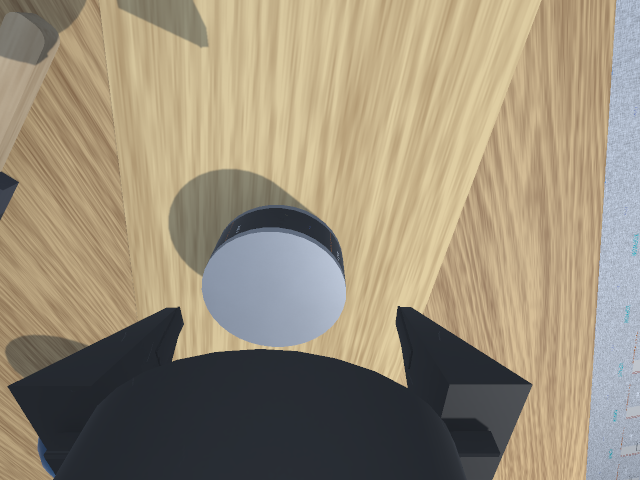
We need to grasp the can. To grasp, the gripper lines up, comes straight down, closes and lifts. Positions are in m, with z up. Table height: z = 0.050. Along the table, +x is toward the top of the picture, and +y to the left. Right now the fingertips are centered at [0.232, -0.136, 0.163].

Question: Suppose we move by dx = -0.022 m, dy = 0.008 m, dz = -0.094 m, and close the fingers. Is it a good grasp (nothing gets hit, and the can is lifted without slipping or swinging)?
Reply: No

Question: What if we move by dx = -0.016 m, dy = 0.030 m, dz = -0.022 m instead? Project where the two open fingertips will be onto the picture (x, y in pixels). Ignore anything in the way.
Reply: [132, 309] and [309, 308]

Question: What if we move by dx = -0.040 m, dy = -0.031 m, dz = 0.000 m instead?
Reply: [281, 393] and [466, 392]

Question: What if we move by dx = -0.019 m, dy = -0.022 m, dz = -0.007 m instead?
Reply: [255, 341] and [446, 341]

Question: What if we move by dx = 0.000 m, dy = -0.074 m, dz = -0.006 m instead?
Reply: [398, 303] and [603, 303]

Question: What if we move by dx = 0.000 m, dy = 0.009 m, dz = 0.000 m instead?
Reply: [156, 315] and [370, 314]

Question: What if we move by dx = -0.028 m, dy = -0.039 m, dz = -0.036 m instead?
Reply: [304, 309] and [460, 308]
